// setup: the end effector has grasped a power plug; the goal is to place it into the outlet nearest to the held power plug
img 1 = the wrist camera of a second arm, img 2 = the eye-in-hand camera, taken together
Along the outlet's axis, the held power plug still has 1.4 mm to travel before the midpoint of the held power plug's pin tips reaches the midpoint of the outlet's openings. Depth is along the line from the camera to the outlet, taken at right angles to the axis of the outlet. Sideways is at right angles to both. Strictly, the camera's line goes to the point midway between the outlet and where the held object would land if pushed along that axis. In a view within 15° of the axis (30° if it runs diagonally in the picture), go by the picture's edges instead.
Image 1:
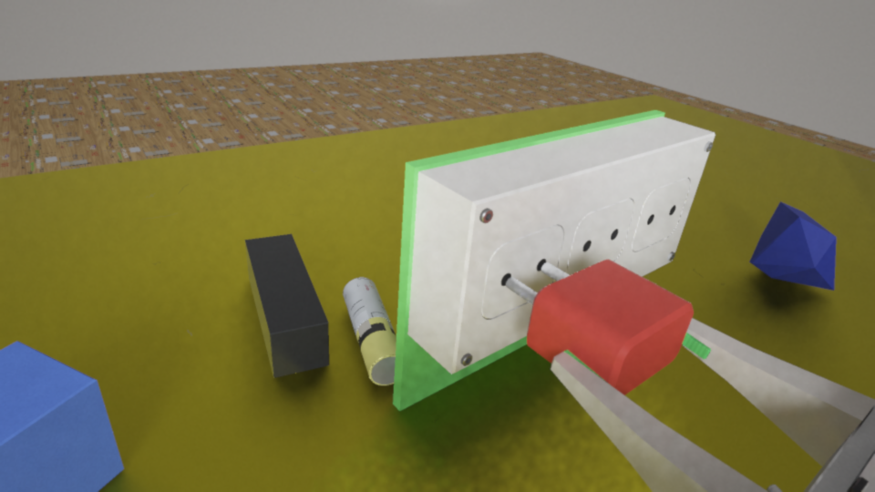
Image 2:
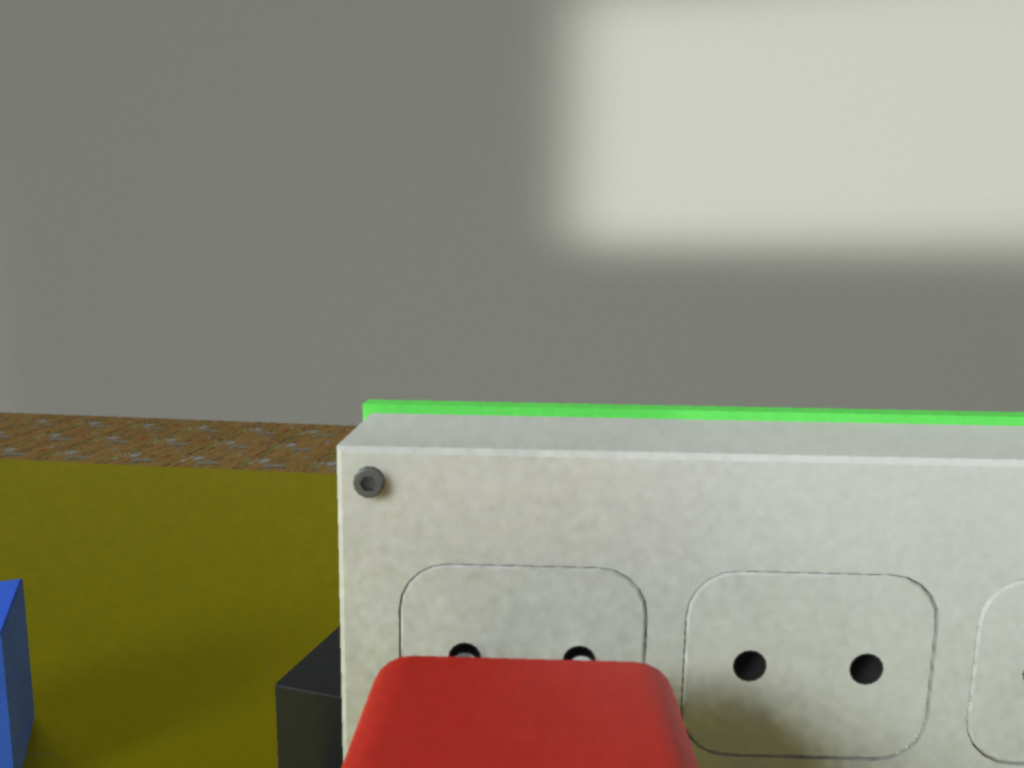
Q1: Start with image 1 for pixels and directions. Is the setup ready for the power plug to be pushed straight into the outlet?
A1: Yes. It's lined up and straight, so slide it straight in.
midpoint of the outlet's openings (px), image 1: (524, 272)
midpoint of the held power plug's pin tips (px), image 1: (527, 274)
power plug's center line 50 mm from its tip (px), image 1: (645, 349)
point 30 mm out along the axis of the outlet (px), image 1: (589, 313)
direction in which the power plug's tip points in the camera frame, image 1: [-0.62, -0.42, 0.66]
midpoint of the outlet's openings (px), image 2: (521, 659)
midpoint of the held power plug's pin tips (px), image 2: (523, 665)
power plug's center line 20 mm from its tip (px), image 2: (521, 740)
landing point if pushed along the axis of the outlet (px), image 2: (523, 661)
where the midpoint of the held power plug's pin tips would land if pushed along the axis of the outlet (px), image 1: (524, 272)
